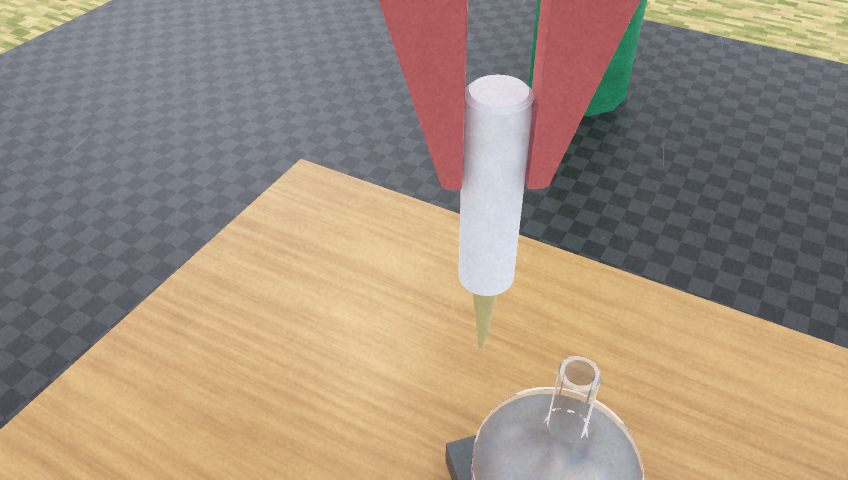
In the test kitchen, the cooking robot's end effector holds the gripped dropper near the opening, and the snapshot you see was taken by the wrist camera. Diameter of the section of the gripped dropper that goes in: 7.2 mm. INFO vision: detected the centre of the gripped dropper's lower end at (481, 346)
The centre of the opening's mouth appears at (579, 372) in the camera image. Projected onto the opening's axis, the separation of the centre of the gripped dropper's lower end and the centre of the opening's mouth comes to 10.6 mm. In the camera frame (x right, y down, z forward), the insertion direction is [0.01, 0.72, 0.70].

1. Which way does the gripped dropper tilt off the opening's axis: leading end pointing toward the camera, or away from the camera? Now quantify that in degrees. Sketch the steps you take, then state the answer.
Leading end at (481, 346)
50 mm back along its center line: (491, 201)
If it were straight, that would be at (491, 201)
The difference has a component of 0.0 px away from the camera
At about 3.17 px/mm, that's 0.0 / 3.17 = 0.0 mm
Its top leans asin(0.0 / 50) = 0° that way
So: 0 deg
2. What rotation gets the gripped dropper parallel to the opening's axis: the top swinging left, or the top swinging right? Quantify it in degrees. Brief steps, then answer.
Leading end at (481, 346)
50 mm back along its center line: (491, 201)
If it were straight, that would be at (491, 201)
The difference has a component of 0.0 px left
At about 4.79 px/mm, that's 0.0 / 4.79 = 0.0 mm
Its top leans asin(0.0 / 50) = 0° that way
So: 0 deg
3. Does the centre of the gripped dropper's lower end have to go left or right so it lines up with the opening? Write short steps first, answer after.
Leading end at (481, 346), opening at (579, 372)
Gap along the axis ≈ 10.6 mm
Pushed straight in, it lands at (479, 369)
Its miss has a component of 99.7 px left
Scale that way ≈ 3.74 px/mm
Offset = 99.7 / 3.74 = 26.7 mm
So: Right
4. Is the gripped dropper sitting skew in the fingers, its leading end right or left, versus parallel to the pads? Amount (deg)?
0 deg
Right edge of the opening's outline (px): (595, 375)
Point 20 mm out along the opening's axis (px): (591, 326)
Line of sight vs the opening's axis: 36 deg
